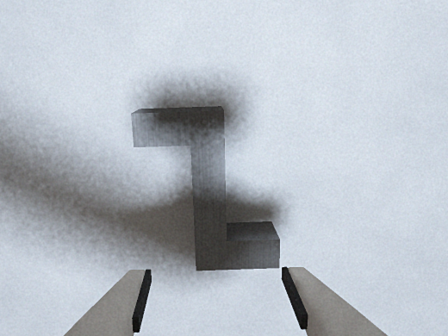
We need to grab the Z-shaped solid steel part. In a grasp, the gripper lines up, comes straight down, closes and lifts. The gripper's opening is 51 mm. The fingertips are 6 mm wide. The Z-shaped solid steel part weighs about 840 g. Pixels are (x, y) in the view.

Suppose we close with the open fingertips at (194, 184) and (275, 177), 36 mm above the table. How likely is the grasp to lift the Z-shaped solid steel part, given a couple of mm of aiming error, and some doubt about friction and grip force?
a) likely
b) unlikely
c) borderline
b
